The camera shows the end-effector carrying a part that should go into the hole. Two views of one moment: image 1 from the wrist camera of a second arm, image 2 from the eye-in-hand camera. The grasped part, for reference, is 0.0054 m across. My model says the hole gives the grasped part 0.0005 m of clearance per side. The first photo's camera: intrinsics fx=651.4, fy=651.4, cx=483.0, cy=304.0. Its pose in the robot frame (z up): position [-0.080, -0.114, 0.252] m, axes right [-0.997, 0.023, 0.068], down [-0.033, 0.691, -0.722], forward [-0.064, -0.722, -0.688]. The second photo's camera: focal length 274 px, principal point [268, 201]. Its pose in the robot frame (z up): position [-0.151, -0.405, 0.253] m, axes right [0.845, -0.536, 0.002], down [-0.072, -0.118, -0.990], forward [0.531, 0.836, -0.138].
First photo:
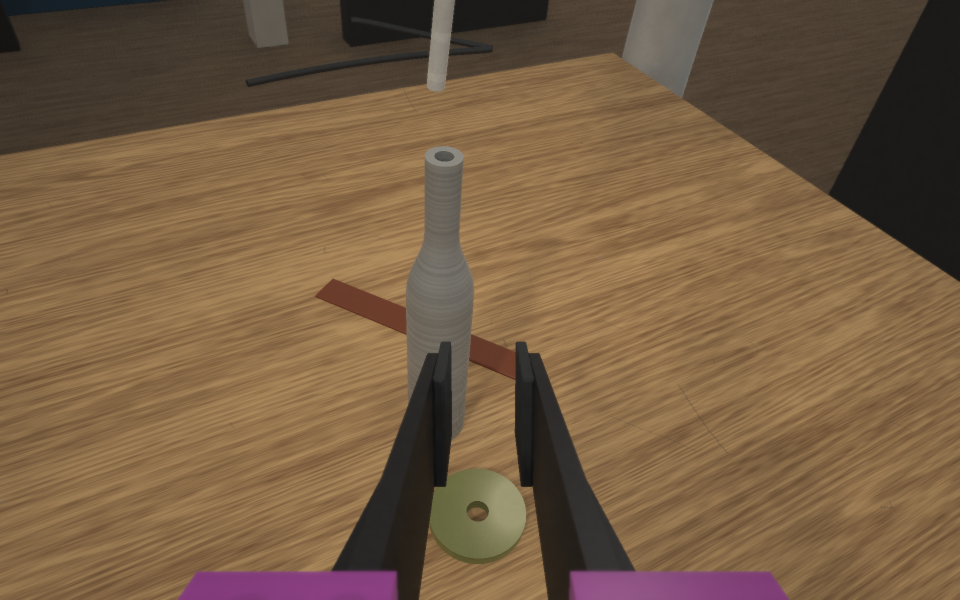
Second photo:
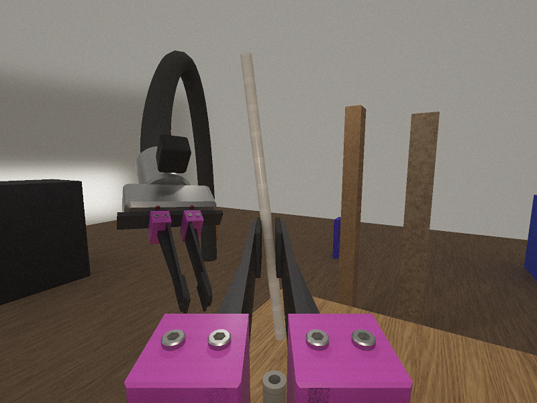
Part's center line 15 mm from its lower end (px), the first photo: [440, 38]
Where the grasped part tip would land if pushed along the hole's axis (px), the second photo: [280, 377]
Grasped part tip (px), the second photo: [280, 337]
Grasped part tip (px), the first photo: [435, 86]
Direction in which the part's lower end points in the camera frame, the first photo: [-0.15, 0.64, 0.75]
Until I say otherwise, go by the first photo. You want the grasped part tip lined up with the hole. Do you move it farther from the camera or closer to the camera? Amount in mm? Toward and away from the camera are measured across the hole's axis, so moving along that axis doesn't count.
1 mm closer
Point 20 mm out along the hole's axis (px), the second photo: [274, 344]
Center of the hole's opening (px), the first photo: [444, 156]
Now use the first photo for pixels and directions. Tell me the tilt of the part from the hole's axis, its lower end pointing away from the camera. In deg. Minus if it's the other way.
6
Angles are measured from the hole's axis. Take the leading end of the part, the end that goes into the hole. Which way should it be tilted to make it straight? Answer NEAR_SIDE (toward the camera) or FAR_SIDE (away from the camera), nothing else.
NEAR_SIDE
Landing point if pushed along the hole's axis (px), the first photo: [434, 154]
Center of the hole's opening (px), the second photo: [274, 379]
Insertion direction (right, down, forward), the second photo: [0.00, 0.99, 0.14]
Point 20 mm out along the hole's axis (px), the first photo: [446, 97]
